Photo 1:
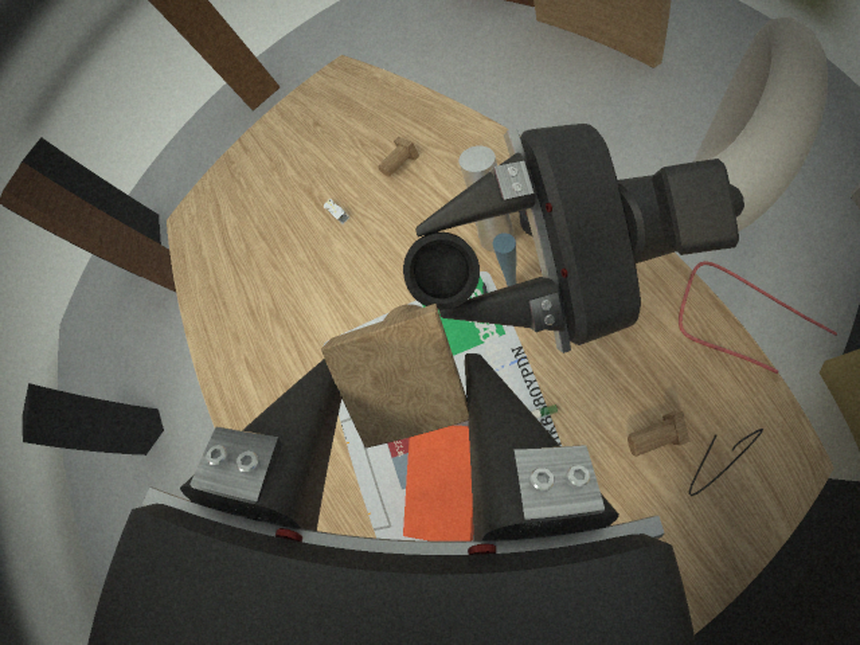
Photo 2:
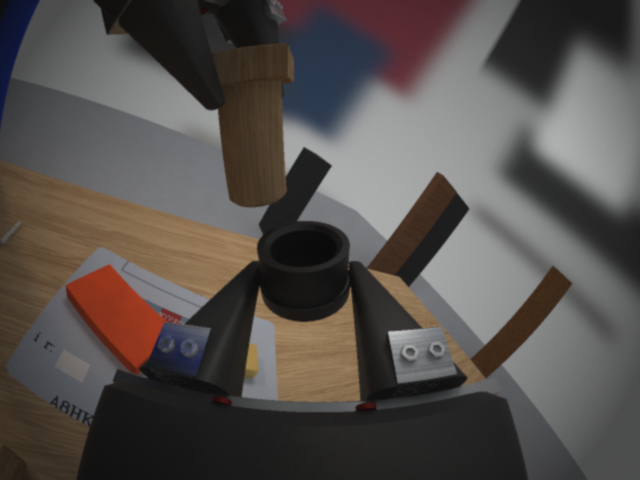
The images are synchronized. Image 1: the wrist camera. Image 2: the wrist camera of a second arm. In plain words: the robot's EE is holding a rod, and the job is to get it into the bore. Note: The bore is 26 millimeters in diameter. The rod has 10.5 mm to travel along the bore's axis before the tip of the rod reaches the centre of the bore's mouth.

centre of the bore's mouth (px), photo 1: (441, 271)
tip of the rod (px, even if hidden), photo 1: (410, 331)
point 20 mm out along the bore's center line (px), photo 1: (443, 275)
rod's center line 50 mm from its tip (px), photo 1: (400, 372)
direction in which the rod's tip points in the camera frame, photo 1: [0.00, -0.22, 0.97]
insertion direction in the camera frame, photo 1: [0.00, -0.22, 0.97]
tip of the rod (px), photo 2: (258, 197)
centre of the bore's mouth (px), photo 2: (303, 242)
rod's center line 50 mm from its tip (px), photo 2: (248, 81)
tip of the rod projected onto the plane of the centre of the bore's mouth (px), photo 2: (260, 218)
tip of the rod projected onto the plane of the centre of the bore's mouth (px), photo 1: (411, 326)

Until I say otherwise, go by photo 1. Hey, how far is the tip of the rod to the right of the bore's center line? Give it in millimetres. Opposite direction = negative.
-14.3

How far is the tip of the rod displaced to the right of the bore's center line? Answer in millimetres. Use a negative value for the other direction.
-14.3

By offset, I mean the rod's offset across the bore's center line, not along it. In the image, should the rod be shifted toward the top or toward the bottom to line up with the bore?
Toward the top

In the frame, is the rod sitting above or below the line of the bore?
Below
